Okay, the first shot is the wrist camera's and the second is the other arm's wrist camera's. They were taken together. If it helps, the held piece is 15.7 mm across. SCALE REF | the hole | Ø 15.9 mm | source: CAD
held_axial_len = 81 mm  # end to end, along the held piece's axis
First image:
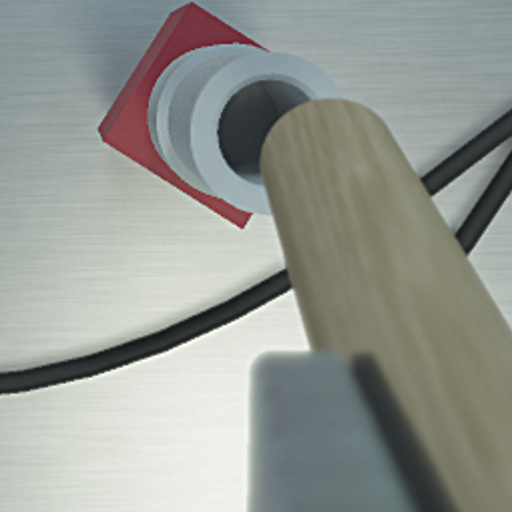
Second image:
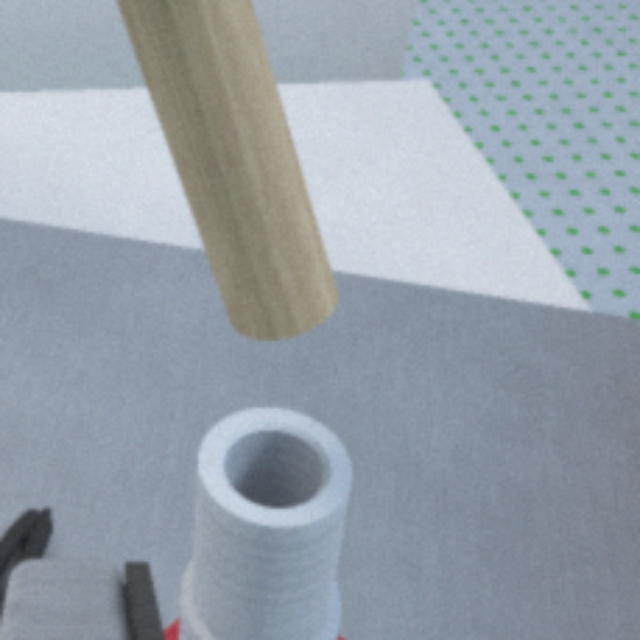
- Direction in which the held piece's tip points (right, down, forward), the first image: [0.01, -0.30, 0.95]
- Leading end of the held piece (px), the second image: (282, 304)
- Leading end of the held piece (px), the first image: (328, 161)
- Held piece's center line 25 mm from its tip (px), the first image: (375, 270)
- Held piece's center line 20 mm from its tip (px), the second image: (245, 189)
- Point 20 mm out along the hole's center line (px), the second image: (283, 377)

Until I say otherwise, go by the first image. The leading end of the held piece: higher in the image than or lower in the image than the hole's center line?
Lower
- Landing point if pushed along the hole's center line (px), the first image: (271, 140)
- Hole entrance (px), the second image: (274, 464)
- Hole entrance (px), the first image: (271, 133)
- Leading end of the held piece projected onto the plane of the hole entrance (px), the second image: (267, 463)
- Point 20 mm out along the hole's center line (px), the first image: (300, 143)

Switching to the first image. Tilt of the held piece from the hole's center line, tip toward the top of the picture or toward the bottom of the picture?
Up

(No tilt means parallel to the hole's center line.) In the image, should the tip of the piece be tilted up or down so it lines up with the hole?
down

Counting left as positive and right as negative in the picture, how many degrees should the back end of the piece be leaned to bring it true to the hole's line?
-3°

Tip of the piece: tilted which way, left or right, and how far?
3° to the right

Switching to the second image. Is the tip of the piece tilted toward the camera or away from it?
toward
